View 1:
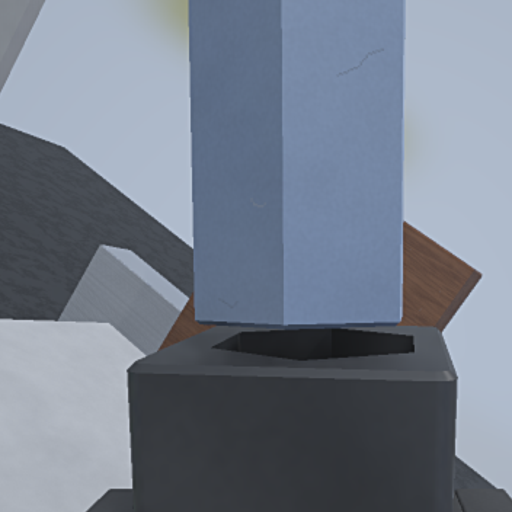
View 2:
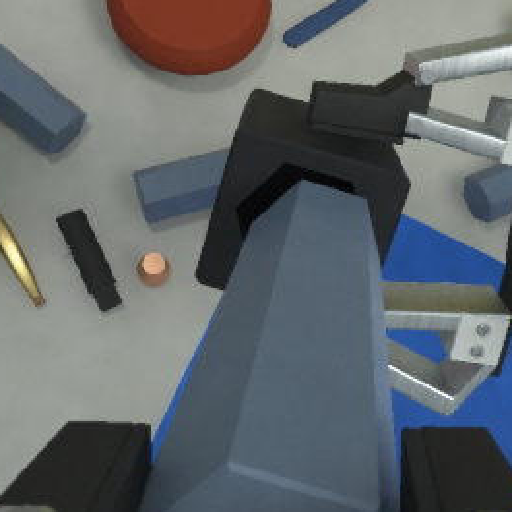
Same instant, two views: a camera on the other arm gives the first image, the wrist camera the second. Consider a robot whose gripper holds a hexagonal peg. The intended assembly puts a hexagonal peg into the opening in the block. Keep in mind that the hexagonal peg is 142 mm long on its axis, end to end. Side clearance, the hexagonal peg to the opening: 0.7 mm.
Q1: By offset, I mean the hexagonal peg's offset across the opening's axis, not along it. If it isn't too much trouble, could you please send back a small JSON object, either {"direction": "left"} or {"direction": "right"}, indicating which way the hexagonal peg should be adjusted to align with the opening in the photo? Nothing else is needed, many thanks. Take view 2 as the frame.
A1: {"direction": "left"}

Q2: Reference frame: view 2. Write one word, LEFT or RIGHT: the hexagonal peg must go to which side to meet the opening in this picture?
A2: LEFT

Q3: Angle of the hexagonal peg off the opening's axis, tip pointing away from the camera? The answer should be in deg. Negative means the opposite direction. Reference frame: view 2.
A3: 0.5

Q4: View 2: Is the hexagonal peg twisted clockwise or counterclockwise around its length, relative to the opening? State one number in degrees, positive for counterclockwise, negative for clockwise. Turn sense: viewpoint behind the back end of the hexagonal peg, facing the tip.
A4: -0.4

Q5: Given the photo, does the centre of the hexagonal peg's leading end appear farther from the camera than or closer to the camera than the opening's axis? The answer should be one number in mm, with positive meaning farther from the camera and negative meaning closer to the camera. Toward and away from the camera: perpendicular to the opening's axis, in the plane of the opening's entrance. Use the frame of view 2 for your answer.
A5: 3.1

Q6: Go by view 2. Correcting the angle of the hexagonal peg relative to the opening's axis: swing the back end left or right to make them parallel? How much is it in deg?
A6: right, 3.4°

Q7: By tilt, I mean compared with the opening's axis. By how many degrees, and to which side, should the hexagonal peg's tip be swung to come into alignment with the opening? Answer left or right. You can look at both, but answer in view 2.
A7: 3.4 degrees, left
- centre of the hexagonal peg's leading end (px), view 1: (305, 321)
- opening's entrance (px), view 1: (318, 341)
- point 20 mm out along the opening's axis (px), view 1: (318, 227)
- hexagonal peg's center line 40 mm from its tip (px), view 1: (304, 77)
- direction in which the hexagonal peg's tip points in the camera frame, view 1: [0.00, 0.99, 0.10]
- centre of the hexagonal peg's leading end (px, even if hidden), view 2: (316, 241)
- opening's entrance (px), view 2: (301, 227)
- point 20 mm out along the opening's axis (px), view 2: (301, 250)
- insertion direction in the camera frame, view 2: [-0.02, -0.30, 0.95]
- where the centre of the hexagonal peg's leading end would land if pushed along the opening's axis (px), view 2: (316, 237)
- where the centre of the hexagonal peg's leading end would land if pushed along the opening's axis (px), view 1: (305, 345)

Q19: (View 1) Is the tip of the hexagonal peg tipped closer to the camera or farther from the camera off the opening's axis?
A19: closer
